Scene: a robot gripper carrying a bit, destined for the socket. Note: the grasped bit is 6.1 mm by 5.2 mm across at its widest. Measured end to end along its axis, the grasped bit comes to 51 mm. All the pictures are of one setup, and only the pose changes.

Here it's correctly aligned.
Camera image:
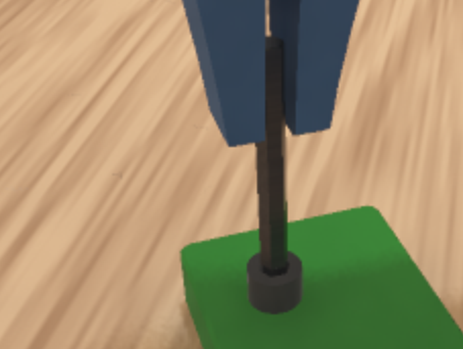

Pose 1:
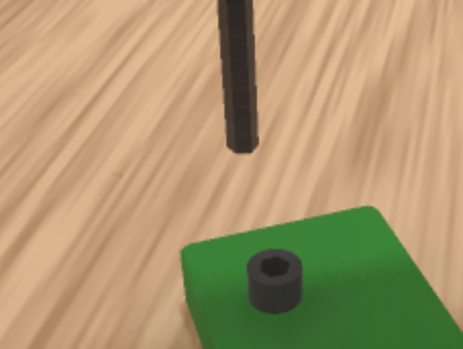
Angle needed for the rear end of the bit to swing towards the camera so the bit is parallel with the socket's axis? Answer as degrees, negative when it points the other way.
0
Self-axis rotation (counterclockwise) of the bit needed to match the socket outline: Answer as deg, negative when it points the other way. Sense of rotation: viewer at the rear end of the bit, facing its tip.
11

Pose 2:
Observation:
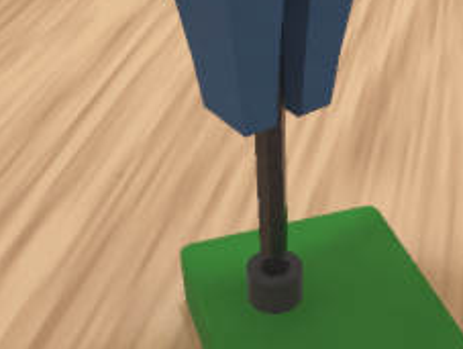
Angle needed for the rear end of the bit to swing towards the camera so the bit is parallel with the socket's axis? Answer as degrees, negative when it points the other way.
0
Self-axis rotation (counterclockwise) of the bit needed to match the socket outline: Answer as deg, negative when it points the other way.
0

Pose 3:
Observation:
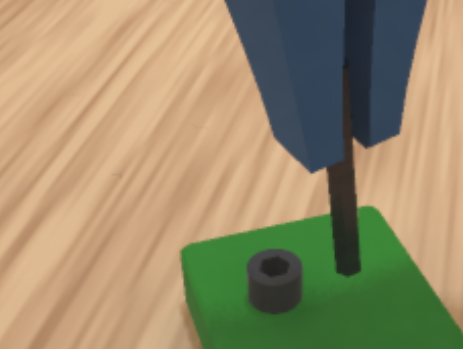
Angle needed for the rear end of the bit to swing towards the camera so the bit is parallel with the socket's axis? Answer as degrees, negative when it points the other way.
-4
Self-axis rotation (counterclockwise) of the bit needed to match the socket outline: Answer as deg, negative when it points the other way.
-9

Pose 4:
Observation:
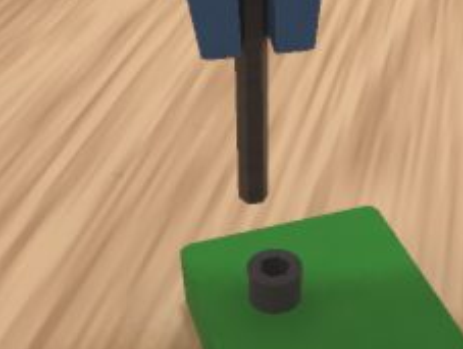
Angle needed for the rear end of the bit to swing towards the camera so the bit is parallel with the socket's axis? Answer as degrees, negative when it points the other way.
0
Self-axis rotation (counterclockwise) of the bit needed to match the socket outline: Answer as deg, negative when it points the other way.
8

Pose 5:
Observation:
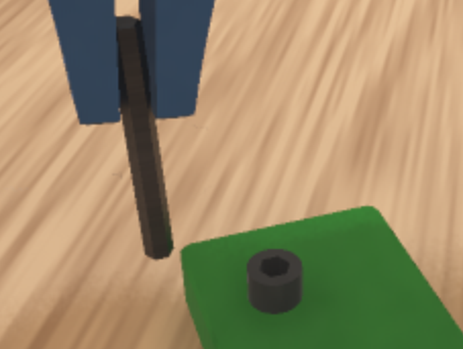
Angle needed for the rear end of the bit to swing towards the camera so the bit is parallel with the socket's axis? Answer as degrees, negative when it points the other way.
3
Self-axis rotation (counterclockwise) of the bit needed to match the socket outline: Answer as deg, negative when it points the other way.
0
